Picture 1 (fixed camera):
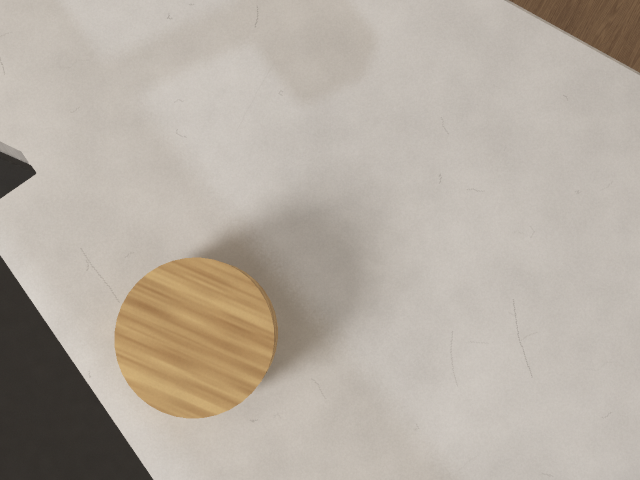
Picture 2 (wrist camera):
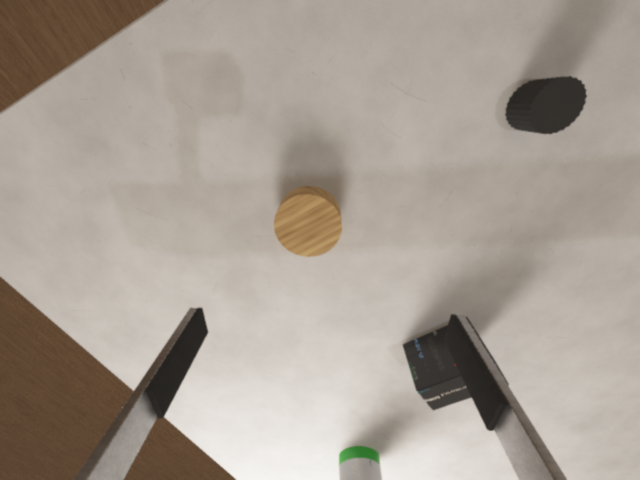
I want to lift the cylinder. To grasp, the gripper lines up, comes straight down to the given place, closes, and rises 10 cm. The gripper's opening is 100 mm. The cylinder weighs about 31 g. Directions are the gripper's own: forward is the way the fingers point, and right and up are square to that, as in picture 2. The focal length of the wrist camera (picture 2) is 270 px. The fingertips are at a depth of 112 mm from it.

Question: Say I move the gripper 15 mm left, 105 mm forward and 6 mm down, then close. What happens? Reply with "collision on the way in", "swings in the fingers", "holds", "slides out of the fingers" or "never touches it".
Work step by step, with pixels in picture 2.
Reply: Open fingertips: (243, 228) and (372, 230)
Their height above the table: 28 mm
Way in: clear.
Between the pads: nothing. They close 5 mm short of it.
Answer: never touches it

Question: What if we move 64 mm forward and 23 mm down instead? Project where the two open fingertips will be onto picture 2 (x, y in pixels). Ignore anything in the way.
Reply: (250, 276) and (400, 280)
